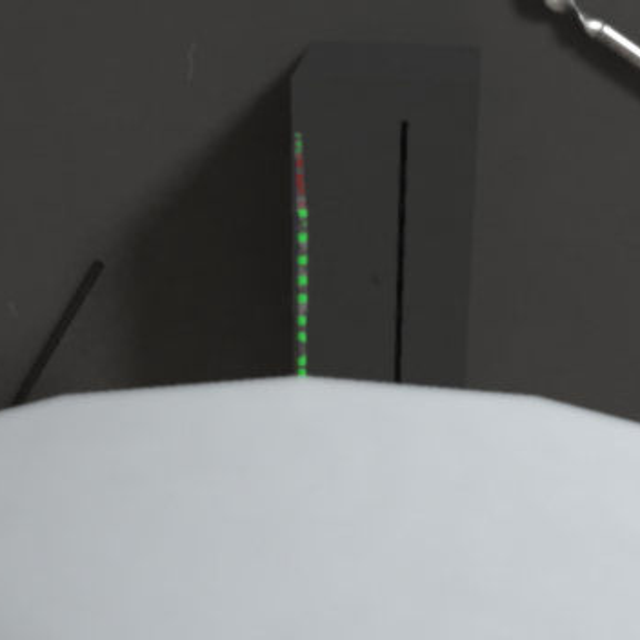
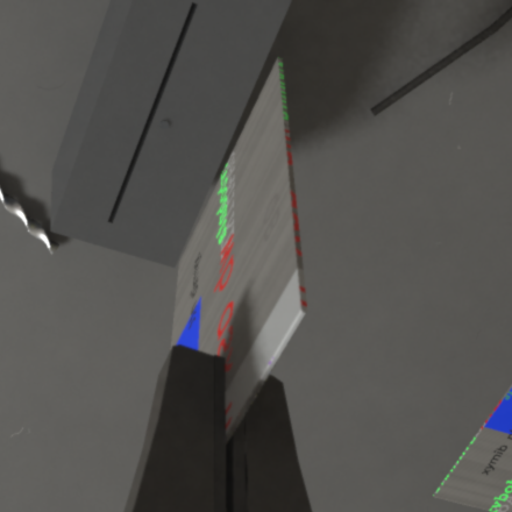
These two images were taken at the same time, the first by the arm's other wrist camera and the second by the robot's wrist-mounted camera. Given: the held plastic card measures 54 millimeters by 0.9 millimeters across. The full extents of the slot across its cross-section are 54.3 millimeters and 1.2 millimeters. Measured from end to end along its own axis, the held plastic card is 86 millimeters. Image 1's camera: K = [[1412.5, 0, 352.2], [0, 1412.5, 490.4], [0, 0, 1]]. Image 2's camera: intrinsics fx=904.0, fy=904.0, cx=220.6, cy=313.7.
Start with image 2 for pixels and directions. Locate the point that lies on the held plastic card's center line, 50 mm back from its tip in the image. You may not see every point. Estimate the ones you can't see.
(223, 302)
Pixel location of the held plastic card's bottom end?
(226, 168)
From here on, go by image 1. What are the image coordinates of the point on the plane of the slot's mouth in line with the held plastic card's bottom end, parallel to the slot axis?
(306, 270)
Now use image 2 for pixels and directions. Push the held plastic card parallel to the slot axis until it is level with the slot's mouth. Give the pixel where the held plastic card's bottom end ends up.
(217, 144)
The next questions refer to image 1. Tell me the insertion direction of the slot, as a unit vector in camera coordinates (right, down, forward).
[0.08, -0.45, 0.89]
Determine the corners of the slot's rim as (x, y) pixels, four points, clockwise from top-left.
(400, 127), (407, 127), (399, 409), (393, 409)
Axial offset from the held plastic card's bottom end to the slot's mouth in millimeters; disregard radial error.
14.0 mm
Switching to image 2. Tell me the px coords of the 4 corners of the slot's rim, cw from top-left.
(190, 7), (195, 9), (114, 219), (109, 217)
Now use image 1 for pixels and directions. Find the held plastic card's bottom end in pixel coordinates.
(297, 295)
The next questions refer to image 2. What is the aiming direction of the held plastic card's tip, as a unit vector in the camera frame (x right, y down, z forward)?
[0.02, -0.60, 0.80]
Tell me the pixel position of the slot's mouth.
(150, 119)
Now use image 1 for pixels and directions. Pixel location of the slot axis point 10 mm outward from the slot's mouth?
(397, 293)
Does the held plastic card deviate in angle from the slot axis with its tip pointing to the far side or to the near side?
Far side
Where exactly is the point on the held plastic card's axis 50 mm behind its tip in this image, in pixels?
(299, 370)
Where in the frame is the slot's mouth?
(400, 274)
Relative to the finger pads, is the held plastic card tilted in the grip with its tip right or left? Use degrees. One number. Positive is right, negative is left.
0
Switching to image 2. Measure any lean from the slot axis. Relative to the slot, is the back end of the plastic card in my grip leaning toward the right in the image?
No
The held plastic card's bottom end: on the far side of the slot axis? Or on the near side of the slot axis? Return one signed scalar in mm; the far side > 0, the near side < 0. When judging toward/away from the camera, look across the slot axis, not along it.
+10.4
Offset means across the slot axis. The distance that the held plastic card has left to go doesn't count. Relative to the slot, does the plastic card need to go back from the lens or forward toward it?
Forward toward the lens, 10.4 mm.
